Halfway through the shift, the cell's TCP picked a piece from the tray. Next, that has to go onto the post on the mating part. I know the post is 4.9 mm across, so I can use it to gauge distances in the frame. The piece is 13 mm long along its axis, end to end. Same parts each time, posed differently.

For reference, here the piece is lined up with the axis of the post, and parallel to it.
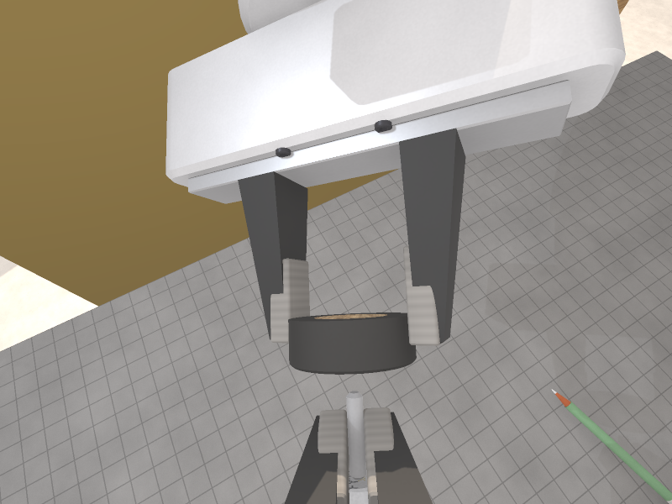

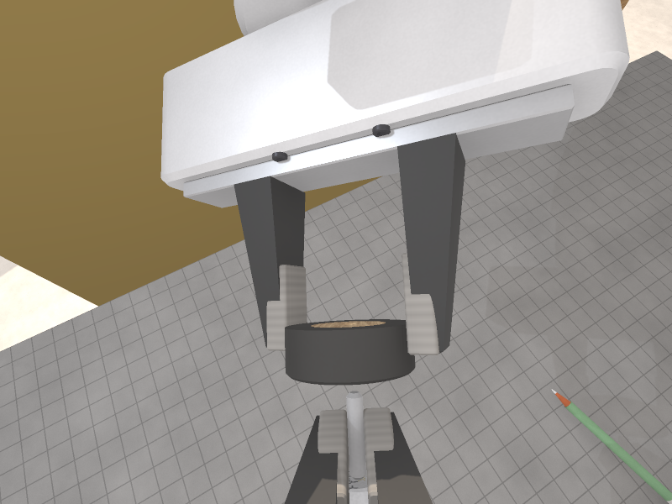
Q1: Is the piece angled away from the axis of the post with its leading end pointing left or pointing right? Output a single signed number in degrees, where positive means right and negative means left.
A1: 0
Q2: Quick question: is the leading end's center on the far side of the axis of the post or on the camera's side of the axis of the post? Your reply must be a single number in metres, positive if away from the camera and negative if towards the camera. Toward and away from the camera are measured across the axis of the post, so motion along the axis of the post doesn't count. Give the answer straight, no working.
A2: -0.0018
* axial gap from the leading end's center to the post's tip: 0.0069 m

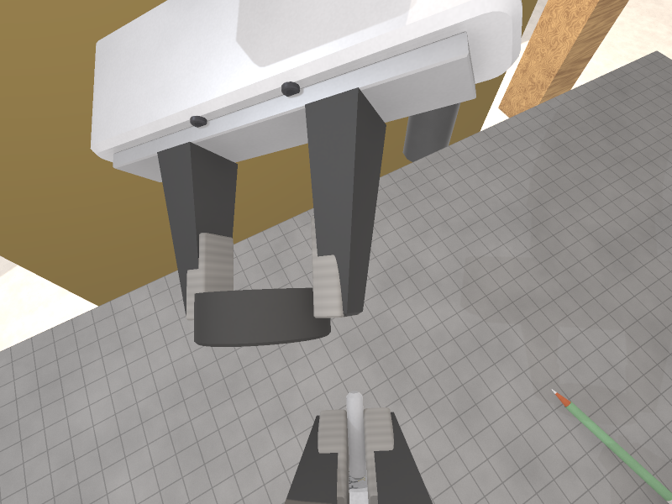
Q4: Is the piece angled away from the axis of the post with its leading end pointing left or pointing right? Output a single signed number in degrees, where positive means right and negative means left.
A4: 0
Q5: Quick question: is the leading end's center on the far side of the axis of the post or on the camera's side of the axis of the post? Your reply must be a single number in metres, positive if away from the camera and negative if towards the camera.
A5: -0.0031
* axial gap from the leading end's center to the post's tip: 0.0176 m

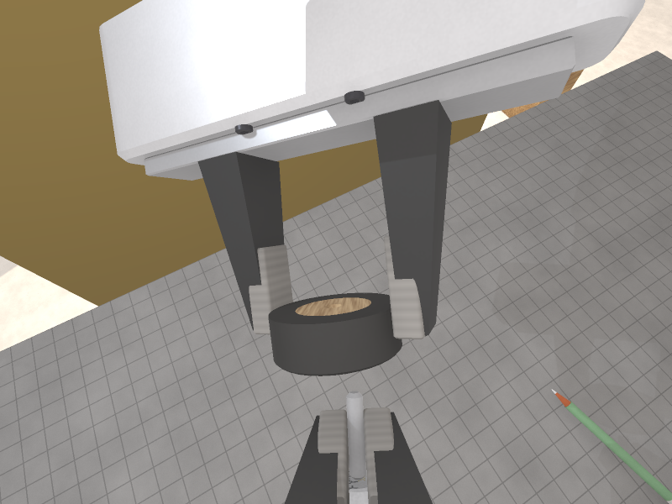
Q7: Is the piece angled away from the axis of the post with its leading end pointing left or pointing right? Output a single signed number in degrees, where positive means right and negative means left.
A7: +4
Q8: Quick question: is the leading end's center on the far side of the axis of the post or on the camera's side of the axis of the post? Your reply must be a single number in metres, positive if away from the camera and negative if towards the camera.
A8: -0.0021
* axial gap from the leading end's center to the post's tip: 0.0128 m

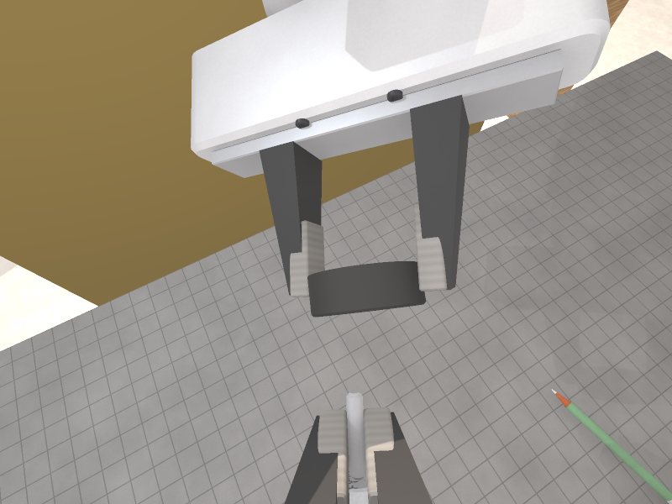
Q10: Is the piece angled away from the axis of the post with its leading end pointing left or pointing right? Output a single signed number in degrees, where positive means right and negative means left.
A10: +4
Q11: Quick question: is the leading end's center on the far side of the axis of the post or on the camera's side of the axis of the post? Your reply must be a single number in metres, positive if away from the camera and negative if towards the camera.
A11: +0.0088
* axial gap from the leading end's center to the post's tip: 0.0235 m

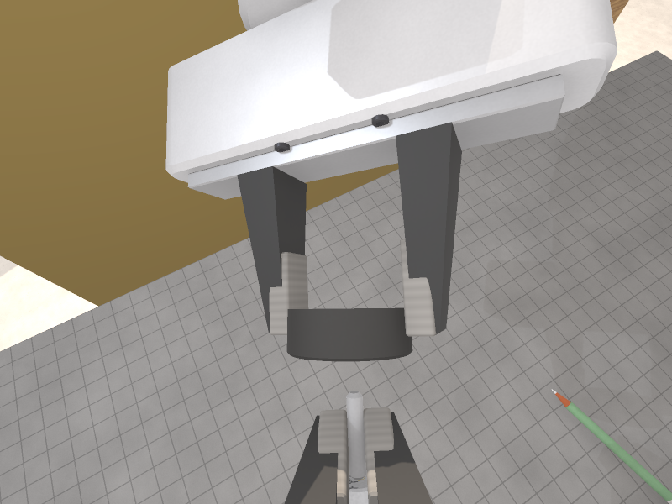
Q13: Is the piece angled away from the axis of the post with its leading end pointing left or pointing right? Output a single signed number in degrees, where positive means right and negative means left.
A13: -2
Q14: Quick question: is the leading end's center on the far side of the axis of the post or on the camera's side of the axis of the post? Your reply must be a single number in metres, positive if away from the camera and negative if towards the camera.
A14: +0.0010
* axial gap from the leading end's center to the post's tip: 0.0114 m

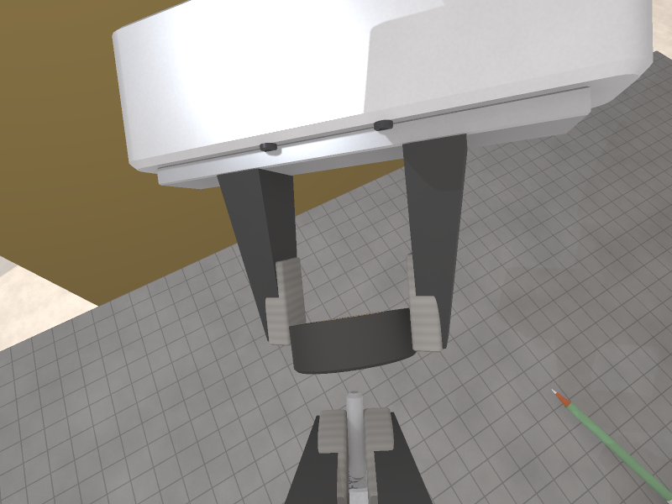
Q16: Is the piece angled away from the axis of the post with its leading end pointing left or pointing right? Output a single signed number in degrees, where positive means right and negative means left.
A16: +6
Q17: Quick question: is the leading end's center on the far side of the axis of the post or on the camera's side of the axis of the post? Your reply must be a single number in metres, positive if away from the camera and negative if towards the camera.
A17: +0.0017
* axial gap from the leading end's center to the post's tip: 0.0088 m

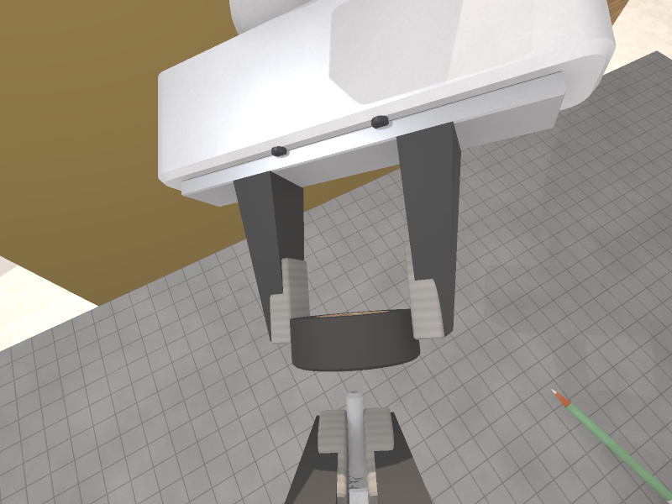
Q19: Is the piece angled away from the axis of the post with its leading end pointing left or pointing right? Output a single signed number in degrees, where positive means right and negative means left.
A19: +2
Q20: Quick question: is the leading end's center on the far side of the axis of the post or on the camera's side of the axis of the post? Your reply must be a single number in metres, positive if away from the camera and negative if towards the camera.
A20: -0.0013
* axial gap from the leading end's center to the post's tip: 0.0098 m
